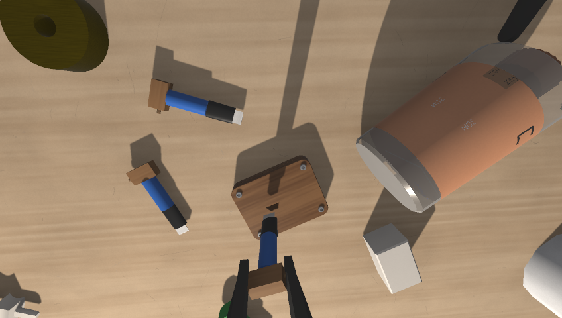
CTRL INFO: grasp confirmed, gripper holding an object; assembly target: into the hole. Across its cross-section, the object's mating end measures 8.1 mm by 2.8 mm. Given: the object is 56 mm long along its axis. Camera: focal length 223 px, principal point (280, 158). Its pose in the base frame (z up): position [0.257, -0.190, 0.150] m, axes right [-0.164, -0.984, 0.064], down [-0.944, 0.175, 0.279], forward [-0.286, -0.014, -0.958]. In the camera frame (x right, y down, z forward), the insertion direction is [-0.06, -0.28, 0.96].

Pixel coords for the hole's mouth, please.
(273, 207)
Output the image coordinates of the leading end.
(269, 215)
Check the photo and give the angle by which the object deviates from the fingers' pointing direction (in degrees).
10 deg
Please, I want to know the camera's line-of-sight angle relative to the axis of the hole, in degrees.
28 deg
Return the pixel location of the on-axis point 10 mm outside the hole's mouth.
(274, 214)
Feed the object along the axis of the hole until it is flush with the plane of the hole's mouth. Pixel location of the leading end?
(269, 210)
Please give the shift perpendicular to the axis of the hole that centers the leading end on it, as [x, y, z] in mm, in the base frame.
[2.1, -3.1, 0.0]
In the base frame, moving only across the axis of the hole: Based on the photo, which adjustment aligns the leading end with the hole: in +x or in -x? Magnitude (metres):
+x, 0.0021 m
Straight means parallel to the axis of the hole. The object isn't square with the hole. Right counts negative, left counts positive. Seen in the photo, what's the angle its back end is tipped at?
3°
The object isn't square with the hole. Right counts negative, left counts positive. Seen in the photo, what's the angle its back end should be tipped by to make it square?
-3°
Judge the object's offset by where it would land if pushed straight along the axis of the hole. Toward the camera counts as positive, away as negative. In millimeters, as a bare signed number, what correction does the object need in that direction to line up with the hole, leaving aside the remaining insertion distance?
2.5
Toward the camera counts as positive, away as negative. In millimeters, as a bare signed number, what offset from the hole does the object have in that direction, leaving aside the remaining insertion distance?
-2.5
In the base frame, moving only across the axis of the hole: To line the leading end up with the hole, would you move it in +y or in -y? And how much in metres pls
-y, 0.0031 m
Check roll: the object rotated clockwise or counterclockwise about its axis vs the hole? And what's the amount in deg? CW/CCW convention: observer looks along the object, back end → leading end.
Clockwise, 5 deg
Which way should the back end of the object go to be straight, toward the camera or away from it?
Toward the camera, by 5°.
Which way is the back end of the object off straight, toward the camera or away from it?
Away from the camera, by 5°.
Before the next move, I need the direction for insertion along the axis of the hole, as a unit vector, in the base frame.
[0.00, 0.00, -1.00]
